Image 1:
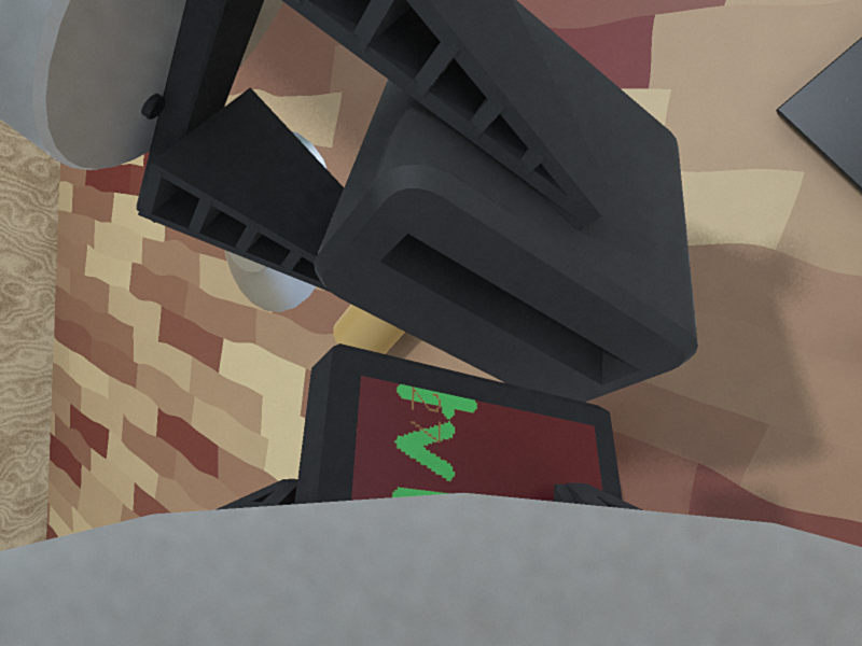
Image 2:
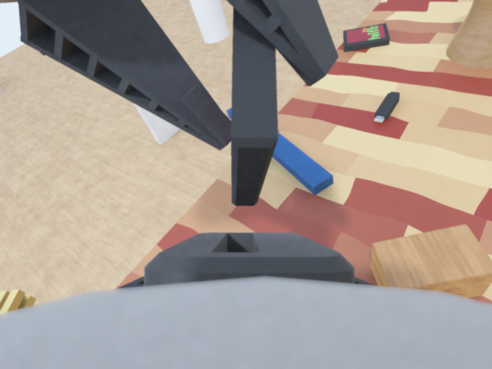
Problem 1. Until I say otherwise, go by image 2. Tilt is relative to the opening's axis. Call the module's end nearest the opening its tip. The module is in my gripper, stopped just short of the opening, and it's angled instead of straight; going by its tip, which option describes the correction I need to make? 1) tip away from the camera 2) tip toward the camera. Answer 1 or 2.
1

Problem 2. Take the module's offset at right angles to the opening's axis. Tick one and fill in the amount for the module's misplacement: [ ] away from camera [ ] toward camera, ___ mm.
Toward camera, 5.7 mm

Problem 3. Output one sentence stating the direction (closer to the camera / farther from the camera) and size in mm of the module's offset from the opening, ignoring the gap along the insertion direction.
The module is 5.7 mm closer to the camera.

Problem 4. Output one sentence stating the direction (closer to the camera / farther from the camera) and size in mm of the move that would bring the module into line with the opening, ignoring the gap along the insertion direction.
Move it 5.7 mm farther from the camera.

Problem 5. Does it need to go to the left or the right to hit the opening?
left
